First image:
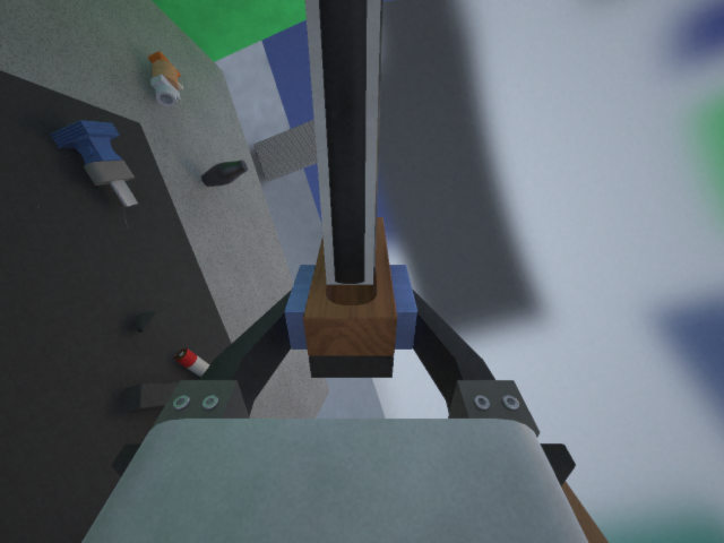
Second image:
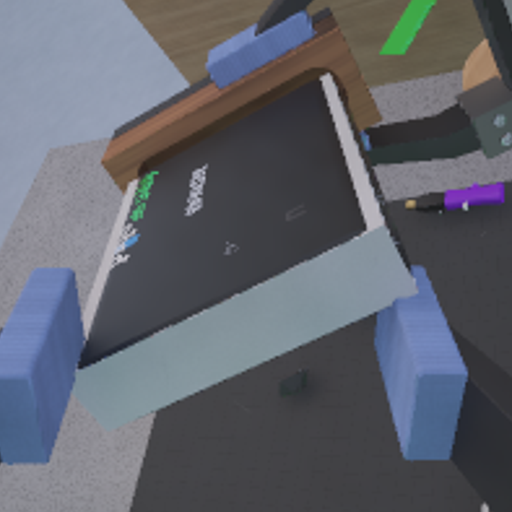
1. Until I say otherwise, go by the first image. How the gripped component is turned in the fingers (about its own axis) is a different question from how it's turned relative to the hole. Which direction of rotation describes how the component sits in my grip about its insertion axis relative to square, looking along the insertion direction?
Counterclockwise

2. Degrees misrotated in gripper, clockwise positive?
-29.3°
